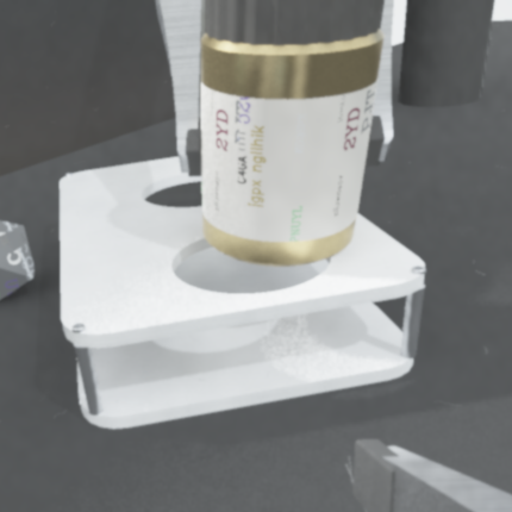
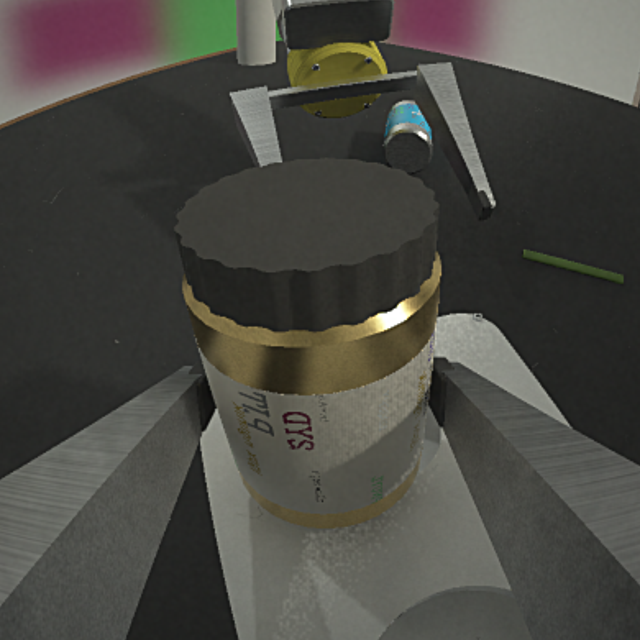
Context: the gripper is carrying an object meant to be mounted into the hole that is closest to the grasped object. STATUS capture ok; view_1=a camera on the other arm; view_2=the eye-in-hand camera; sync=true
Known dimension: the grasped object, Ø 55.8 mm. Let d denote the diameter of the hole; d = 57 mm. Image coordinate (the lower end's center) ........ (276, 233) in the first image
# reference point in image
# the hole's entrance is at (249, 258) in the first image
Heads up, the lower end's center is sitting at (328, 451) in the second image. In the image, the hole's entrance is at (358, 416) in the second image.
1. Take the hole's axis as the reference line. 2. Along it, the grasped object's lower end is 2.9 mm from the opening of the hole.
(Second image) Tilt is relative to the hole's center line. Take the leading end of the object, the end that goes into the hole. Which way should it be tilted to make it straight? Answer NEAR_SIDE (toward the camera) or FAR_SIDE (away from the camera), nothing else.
FAR_SIDE

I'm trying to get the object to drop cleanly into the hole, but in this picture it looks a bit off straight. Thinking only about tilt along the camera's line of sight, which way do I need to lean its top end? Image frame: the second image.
Toward the camera

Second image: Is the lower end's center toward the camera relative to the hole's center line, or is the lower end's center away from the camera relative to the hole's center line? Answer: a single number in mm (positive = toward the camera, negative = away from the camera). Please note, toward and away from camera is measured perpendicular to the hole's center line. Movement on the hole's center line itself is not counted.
+16.3

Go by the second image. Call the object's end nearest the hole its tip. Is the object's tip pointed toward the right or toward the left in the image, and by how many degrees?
Toward the right, 4°
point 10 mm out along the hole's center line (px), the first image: (248, 232)
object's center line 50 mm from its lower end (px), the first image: (286, 94)
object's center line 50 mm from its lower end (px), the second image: (316, 324)
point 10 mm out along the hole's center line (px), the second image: (360, 397)
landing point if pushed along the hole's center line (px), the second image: (328, 456)
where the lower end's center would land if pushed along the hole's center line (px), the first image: (276, 240)
